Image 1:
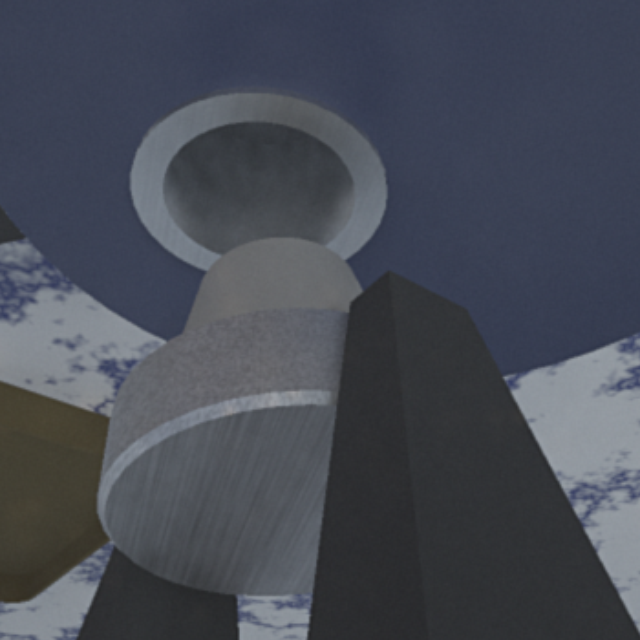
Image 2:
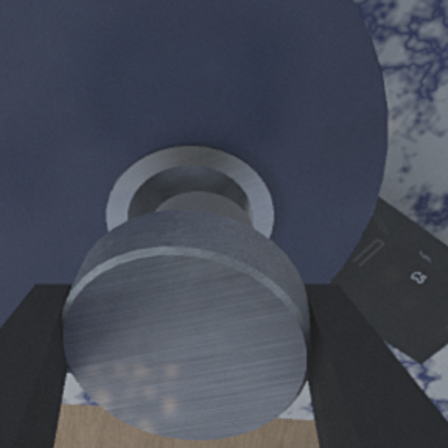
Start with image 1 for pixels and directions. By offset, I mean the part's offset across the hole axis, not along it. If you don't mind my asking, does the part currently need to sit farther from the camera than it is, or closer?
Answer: closer

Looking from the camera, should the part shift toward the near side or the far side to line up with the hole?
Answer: Near side

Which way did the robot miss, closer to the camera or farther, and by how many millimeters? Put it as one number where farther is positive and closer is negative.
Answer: +5.6 mm

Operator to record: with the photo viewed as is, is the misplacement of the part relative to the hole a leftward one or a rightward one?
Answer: Rightward

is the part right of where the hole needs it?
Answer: yes

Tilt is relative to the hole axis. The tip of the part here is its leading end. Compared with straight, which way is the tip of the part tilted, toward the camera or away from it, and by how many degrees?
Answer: Away from the camera, 5°

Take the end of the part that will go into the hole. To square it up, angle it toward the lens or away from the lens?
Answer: Toward the lens

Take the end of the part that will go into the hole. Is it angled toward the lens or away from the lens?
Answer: Away from the lens

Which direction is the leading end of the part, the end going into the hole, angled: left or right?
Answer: left
